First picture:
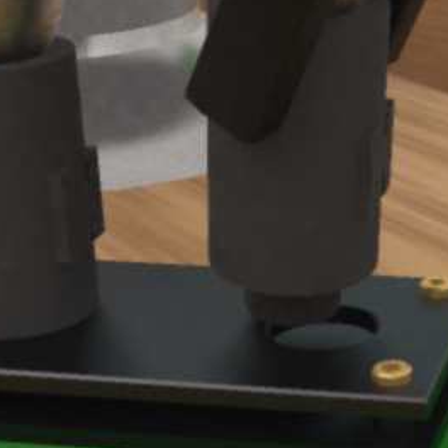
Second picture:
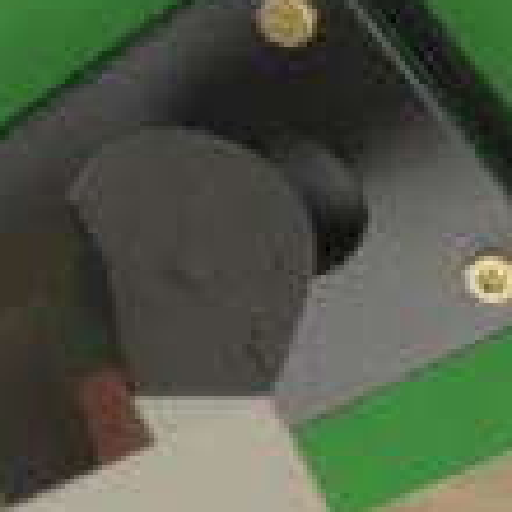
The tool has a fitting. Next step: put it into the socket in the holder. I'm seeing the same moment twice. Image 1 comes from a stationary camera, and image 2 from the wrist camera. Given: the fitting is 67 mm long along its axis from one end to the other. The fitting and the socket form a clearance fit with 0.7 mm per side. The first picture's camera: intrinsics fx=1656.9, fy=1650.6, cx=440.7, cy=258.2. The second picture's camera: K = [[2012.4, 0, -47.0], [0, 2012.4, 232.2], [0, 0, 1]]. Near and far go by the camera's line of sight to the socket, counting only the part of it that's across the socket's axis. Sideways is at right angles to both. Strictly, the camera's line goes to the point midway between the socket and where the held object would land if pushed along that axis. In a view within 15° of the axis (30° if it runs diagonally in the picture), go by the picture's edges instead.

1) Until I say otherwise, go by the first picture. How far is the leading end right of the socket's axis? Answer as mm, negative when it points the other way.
-4
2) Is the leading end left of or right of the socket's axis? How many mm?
Left, 4 mm
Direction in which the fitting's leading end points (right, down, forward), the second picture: [0.33, -0.53, 0.78]
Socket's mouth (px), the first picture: [322, 326]
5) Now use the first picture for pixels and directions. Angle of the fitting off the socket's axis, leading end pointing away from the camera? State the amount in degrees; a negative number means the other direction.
+7
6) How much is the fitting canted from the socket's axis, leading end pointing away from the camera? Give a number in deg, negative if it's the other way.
+7
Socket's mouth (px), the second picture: [284, 205]
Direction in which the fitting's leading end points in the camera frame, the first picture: [-0.06, 0.89, 0.45]
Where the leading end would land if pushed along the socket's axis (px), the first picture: [293, 310]
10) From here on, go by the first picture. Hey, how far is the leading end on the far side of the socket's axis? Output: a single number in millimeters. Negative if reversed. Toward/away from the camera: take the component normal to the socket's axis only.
+6
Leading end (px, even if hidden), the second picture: [207, 197]
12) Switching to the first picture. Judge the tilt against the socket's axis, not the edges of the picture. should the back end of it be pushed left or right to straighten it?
left
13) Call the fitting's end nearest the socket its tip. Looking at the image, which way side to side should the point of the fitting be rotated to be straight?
Right
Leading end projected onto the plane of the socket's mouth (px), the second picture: [211, 192]
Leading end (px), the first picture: [292, 304]
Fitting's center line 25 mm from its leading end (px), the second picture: [137, 352]
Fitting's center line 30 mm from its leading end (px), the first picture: [296, 100]
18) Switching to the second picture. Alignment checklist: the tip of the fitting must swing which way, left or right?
right
